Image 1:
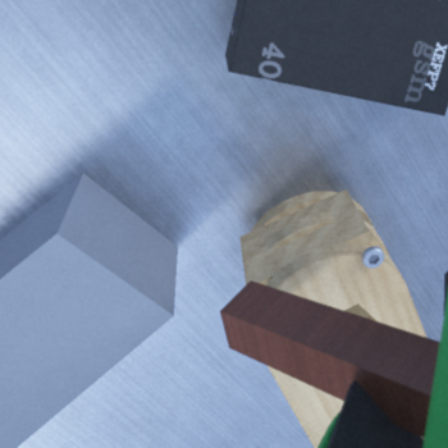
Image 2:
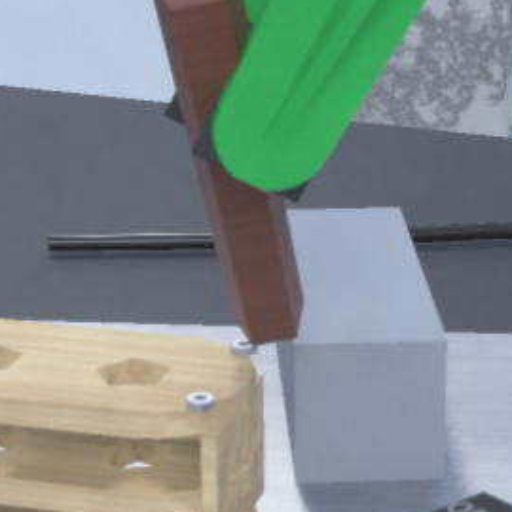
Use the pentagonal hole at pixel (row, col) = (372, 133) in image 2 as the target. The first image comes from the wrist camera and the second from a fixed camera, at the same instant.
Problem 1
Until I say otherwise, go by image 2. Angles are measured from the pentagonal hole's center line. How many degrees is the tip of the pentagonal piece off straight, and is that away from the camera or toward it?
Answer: 33°, away from the camera
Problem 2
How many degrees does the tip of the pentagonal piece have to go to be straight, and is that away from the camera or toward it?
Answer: 33°, toward the camera
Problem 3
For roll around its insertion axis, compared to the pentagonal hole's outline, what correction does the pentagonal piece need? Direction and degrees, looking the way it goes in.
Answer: Clockwise 4°
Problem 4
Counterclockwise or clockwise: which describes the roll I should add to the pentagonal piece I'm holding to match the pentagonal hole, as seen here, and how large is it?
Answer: Clockwise, 4°.
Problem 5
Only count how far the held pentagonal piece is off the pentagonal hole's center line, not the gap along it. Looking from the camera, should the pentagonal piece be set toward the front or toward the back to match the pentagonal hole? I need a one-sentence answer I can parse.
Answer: It should be set toward the front.
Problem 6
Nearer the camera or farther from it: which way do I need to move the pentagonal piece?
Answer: Nearer the camera.
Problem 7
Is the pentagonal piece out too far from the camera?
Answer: Yes
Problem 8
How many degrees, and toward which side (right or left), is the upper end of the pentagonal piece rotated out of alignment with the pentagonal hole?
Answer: 8° to the left
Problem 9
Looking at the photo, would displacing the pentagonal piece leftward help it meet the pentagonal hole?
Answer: Yes
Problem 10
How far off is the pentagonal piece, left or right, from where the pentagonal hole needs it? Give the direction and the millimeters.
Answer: 27.8 mm right
